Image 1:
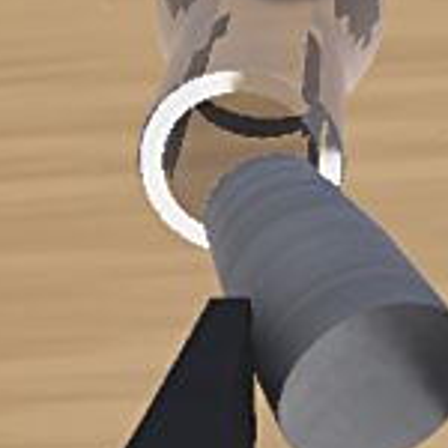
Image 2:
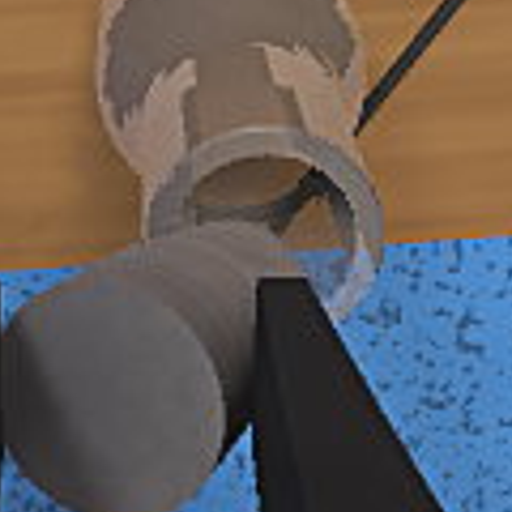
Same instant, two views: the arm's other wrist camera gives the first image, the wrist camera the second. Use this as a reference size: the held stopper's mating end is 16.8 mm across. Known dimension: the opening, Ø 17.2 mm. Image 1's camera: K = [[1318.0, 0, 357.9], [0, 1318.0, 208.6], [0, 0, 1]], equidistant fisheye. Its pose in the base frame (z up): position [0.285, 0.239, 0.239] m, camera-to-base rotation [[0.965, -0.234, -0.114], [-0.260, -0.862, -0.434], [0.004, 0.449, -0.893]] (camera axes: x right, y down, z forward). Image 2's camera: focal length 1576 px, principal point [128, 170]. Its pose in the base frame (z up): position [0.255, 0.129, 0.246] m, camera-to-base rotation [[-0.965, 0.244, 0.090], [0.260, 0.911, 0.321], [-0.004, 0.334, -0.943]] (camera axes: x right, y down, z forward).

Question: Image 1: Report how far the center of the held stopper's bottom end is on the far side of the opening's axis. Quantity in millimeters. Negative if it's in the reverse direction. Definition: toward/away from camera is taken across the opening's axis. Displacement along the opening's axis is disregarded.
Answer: -0.8
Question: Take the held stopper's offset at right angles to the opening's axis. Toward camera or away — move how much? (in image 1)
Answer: 0.8 mm away from the camera.
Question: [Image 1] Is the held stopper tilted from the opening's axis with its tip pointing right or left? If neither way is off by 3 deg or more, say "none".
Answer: left
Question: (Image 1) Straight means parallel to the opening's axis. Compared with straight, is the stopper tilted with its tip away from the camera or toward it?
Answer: It's tilted with its tip toward the camera.
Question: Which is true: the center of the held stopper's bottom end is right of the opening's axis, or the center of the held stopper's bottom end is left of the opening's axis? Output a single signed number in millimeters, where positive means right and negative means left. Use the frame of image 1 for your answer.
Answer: 3.4
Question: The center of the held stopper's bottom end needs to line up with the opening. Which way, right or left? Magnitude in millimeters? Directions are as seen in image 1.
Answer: left, 3.4 mm
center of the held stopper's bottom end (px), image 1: [266, 210]
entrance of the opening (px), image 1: [240, 165]
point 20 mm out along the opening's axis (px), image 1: [224, 254]
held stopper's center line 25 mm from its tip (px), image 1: [361, 361]
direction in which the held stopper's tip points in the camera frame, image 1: [-0.38, -0.52, 0.77]
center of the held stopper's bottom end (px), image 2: [235, 293]
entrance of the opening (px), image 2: [264, 242]
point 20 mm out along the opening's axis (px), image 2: [284, 334]
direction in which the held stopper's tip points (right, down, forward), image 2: [0.38, -0.19, 0.90]
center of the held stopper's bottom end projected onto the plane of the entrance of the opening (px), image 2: [227, 244]
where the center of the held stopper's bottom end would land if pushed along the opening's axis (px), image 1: [272, 163]
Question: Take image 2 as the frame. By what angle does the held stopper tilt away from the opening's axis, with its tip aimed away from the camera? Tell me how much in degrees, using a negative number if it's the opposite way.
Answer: 11.5
